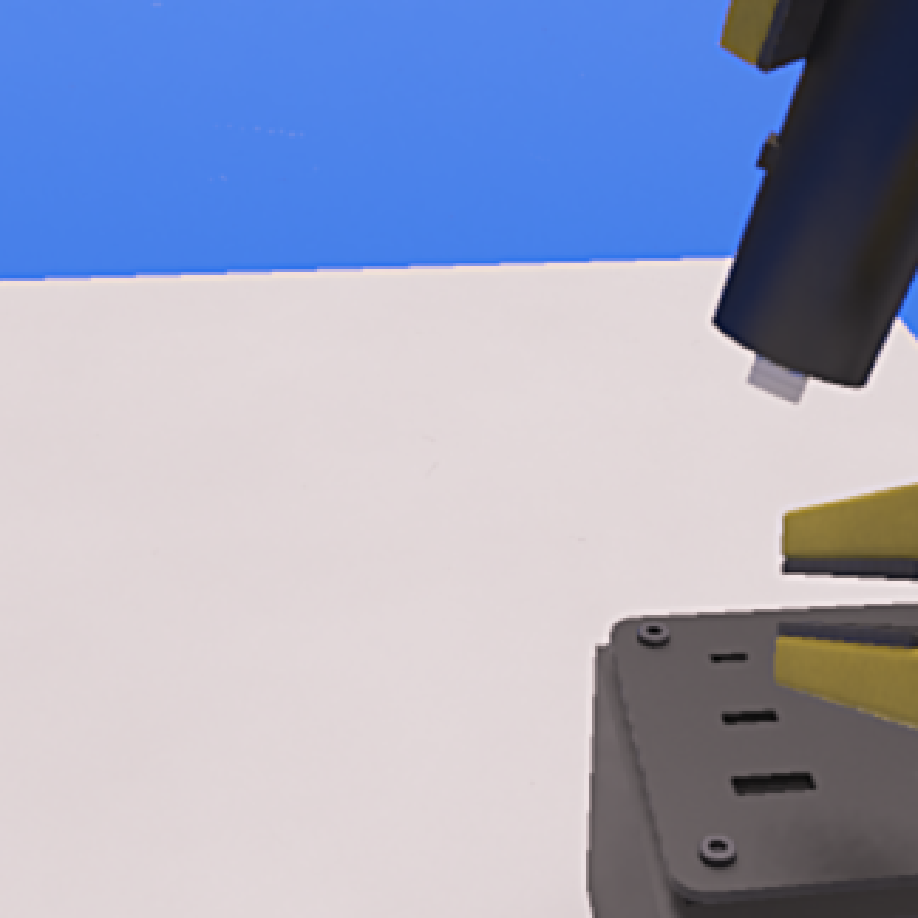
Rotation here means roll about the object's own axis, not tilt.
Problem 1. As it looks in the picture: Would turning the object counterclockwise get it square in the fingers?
No
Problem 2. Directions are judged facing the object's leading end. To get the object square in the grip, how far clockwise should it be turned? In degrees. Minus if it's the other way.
-20
